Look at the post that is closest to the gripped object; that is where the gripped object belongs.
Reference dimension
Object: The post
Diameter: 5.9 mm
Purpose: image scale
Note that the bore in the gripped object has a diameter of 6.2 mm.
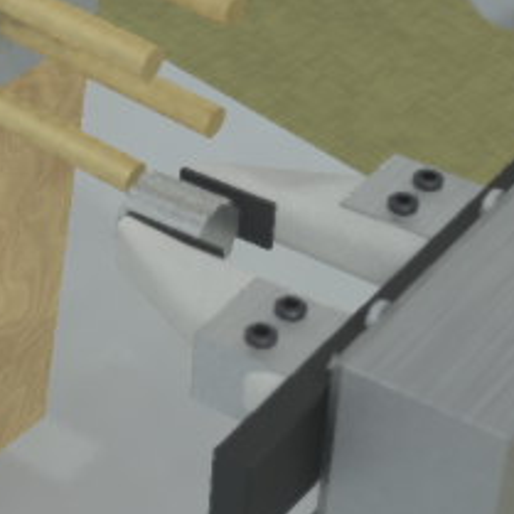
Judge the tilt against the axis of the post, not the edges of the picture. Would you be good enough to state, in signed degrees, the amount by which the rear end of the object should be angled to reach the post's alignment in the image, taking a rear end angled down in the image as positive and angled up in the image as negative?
+5°
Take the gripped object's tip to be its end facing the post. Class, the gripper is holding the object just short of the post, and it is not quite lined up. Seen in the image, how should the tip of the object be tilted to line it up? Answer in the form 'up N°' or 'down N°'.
up 5°
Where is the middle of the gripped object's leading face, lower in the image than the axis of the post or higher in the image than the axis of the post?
lower
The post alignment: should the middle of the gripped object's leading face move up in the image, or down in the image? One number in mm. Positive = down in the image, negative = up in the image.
-4.4
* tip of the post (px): (135, 178)
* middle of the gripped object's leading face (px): (139, 211)
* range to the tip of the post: 33.8 cm
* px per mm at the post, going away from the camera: 2.6
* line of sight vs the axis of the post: 65°
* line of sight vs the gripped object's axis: 64°
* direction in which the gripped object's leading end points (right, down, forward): [-0.73, -0.34, 0.60]
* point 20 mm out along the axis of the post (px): (238, 232)
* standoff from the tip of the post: 3.1 mm
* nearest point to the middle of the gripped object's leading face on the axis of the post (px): (151, 187)
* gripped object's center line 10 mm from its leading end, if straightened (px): (190, 238)
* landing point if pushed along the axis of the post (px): (124, 202)
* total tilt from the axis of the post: 5°
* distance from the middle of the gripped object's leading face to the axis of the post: 4.4 mm
